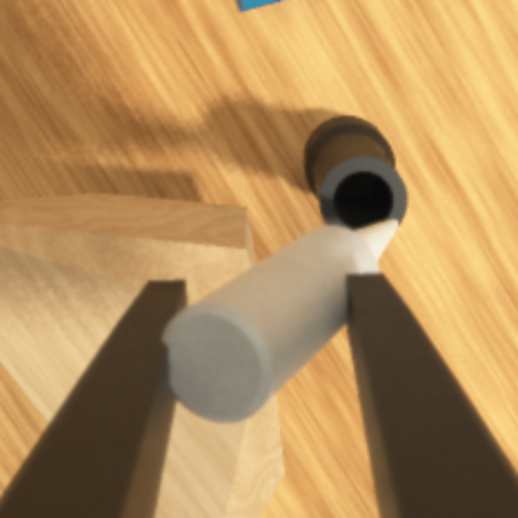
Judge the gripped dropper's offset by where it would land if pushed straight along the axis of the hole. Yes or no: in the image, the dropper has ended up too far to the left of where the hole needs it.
No
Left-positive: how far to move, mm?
4.9 mm
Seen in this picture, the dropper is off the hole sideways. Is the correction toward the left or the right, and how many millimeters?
Toward the left, 4.9 mm
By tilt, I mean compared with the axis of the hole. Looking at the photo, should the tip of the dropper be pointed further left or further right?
It should be pointed further left.
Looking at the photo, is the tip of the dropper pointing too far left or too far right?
It's pointing too far right.
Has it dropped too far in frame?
Yes
